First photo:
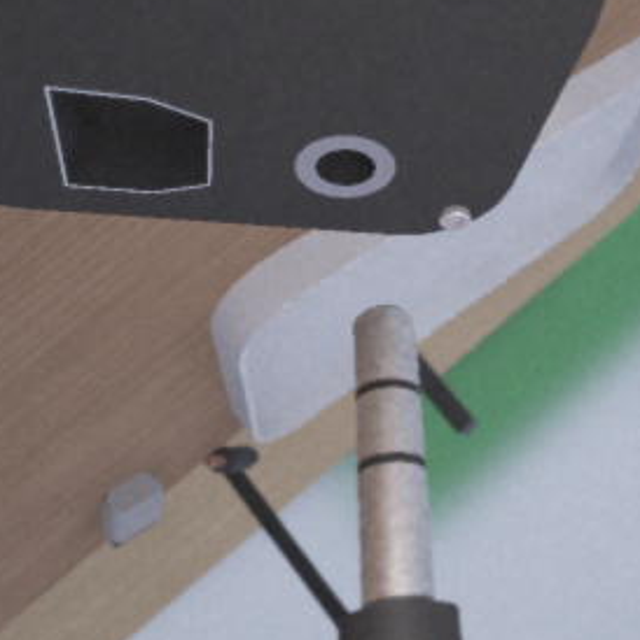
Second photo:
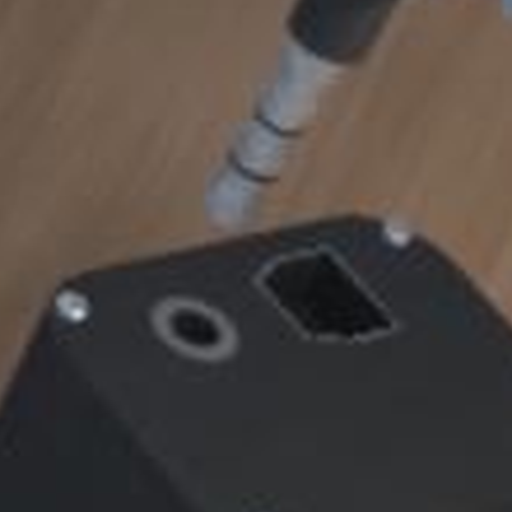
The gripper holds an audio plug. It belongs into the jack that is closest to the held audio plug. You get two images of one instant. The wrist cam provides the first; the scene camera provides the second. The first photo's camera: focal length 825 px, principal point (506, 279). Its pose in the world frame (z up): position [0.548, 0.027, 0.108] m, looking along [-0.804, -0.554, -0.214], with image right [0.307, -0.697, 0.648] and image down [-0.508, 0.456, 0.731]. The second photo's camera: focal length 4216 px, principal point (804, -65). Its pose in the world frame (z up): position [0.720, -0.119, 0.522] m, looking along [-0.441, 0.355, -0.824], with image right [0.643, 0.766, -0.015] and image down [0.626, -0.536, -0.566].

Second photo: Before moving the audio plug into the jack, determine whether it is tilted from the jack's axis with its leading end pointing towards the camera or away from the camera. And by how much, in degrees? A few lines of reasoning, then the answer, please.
If it were straight, the audio plug would be seen about 55° from end-on
It's seen about 54° from end-on
Its back end leans 55 - 54 = 1° towards the camera, so its leading end points away from the camera
So: away, 1°

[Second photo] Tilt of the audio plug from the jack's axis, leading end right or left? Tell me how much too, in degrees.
left, 3°

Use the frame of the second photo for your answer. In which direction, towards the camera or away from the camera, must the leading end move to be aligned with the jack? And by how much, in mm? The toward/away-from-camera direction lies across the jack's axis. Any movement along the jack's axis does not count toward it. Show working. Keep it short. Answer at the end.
The second photo: leading end at (222, 217), jack at (194, 328)
The first photo: leading end at (383, 315), jack at (345, 167)
Let g be the gap along the axis, d the offset away from the second photo's camera, and s the offset to the right in the second photo
s ≈ -3.0 mm
In the second photo it looks 13.4 mm out along the axis: 0.81 g + 0.59 d = 13.4
In the first photo it looks 3.4 mm across the axis (right is positive): -0.9 d - 0.44 s = 3.4
Solving: g = 18.2 mm, d = -2.3 mm
So: away, 2.3 mm
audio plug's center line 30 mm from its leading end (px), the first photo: (399, 615)
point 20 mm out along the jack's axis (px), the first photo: (350, 323)
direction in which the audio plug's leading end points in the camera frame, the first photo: [-0.13, -0.83, 0.54]
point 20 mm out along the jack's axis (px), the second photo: (255, 208)
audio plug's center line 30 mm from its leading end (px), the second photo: (327, 36)
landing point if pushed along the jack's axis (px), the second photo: (167, 328)
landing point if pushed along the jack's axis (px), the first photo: (375, 176)

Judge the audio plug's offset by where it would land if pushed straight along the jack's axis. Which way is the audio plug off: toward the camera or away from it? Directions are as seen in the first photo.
Away from the camera, 1.8 mm.

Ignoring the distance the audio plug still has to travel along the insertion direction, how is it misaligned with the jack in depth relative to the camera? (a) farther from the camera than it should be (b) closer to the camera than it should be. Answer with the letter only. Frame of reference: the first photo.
a
